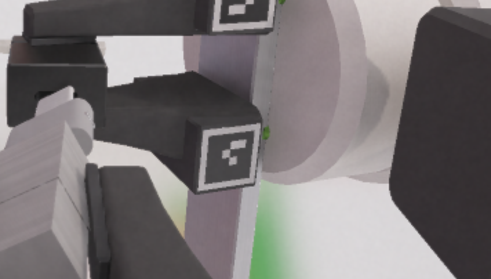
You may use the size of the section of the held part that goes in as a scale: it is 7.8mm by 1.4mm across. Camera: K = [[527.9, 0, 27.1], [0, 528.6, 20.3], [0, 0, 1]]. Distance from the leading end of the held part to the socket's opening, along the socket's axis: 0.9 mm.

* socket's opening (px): (56, 97)
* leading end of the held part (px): (55, 96)
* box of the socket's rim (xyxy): [34, 91, 78, 103]
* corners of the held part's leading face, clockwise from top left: (37, 101), (71, 84), (74, 91), (40, 107)
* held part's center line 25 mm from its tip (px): (45, 155)
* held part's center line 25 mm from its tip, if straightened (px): (61, 156)
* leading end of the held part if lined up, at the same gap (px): (56, 99)
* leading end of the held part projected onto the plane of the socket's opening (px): (55, 94)
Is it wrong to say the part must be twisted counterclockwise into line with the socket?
Yes
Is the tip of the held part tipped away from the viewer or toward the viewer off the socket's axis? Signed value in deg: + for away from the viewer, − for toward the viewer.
+1.1
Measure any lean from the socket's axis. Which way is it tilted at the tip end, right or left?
right
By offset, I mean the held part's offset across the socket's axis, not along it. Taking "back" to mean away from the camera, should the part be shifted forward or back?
back
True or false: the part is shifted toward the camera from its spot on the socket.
True
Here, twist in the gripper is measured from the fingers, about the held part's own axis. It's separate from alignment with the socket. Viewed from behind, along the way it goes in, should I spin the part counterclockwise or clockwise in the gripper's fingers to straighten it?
clockwise
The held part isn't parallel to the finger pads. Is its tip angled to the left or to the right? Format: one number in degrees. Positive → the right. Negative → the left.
+5.8
